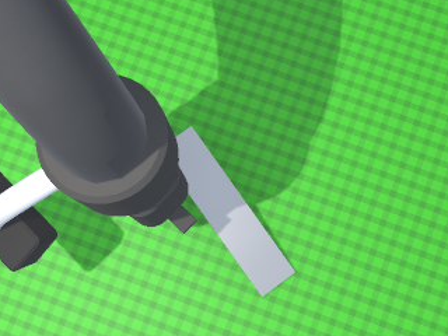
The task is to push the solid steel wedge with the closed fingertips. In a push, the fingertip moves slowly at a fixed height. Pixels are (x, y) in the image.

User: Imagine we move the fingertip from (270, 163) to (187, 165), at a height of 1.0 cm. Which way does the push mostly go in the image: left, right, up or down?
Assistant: left

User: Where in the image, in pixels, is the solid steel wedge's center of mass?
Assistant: (213, 193)

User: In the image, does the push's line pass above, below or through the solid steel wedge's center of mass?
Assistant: Above it

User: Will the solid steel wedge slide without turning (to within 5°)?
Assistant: No
